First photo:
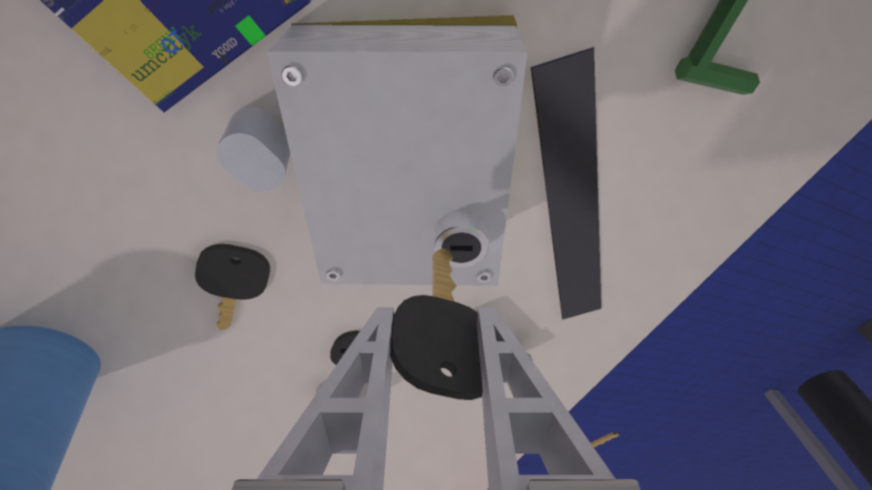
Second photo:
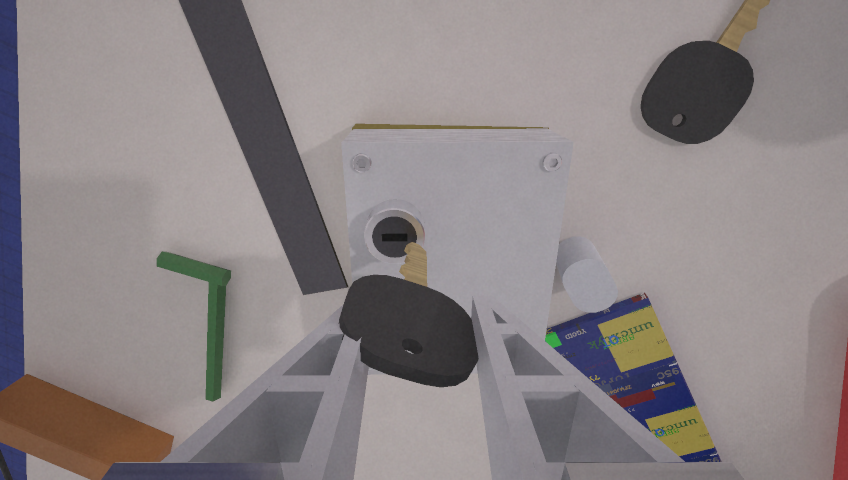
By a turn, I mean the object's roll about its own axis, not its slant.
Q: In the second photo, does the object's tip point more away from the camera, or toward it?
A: away
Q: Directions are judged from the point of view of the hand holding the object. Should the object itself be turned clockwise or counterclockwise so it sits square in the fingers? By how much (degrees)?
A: counterclockwise, 21 degrees
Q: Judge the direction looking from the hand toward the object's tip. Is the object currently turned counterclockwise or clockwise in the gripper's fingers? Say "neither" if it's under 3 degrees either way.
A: clockwise
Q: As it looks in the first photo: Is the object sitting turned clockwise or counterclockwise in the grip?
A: clockwise
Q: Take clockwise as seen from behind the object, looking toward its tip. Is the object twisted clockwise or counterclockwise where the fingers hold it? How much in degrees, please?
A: clockwise, 21 degrees
